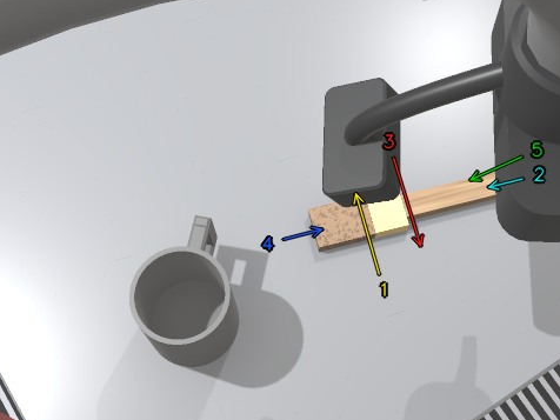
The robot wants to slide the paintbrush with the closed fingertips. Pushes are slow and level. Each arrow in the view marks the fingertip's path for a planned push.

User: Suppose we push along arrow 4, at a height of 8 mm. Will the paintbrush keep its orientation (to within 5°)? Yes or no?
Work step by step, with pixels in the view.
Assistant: The push goes from (283, 239) to (321, 229).
In the view, it goes mostly right.
The center of mass is at (398, 209).
The push's line passes through the center of mass.
Pushing right, through the center of mass, slides it with almost no turn.
Answer: Yes
